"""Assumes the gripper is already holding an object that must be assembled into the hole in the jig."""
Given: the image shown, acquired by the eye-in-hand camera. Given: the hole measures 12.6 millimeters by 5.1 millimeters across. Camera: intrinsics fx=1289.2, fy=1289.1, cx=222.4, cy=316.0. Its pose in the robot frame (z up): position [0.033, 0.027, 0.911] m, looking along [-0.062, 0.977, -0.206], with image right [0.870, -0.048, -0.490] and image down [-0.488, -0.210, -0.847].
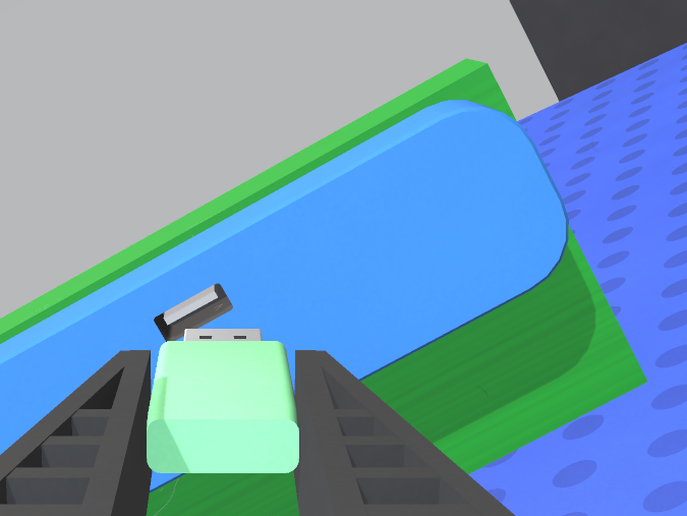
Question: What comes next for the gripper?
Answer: Twist the object 29.3° anticlockwise, as seen from its back end. Shift the object 4.9 mm to the left and 2.5 mm toward the top of the picture. Then guide it straight in.
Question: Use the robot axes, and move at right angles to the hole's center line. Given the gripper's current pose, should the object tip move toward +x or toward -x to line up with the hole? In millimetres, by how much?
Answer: -x, 3.0 mm
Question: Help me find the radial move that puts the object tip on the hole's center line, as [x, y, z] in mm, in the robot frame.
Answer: [-3.0, 0.2, 4.5]
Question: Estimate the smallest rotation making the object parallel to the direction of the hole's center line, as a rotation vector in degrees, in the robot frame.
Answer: [0, 0, 0]
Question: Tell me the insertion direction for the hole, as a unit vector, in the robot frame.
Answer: [0.06, 1.00, 0.00]
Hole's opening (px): [193, 313]
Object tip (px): [222, 342]
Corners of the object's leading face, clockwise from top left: [184, 328], [260, 328], [260, 355], [185, 355]
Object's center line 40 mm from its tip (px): [222, 422]
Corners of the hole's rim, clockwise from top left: [152, 318], [219, 281], [234, 308], [167, 344]
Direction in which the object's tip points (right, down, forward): [0.00, -0.24, 0.97]
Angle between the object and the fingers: 0.0°
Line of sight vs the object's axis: 14.8°
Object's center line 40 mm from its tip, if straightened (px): [222, 422]
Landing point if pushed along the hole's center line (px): [222, 328]
